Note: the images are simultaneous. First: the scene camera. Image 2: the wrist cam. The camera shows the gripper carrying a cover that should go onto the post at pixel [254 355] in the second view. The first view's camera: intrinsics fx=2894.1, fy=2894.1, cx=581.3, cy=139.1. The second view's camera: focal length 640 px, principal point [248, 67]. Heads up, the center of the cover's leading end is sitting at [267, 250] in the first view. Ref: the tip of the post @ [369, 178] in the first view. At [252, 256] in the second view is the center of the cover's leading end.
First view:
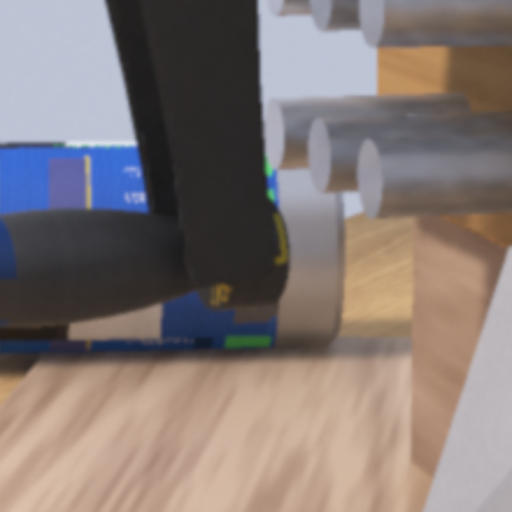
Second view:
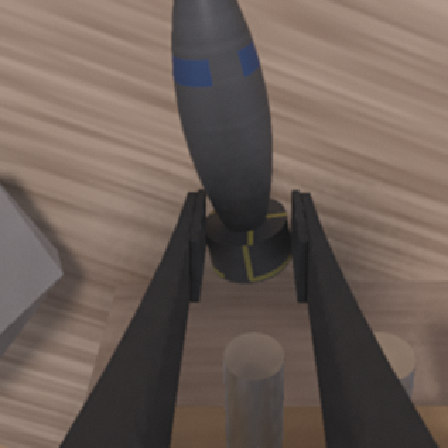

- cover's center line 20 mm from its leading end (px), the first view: [139, 260]
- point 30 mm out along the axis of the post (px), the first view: [171, 186]
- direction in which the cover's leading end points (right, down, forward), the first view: [0.86, -0.05, 0.51]
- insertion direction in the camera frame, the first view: [0.93, -0.03, 0.38]
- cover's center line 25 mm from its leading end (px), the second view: [231, 147]
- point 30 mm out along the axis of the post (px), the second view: [253, 226]
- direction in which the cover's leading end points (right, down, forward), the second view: [0.16, 0.92, 0.36]
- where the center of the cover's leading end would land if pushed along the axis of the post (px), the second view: [252, 318]
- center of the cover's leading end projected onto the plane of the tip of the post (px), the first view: [369, 245]
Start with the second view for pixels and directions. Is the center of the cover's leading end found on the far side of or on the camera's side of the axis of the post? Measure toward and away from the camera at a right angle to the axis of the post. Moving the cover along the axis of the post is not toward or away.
far side
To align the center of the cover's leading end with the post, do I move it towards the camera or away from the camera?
towards
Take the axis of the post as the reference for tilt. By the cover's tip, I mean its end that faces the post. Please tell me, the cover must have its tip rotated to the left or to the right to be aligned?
To the left.
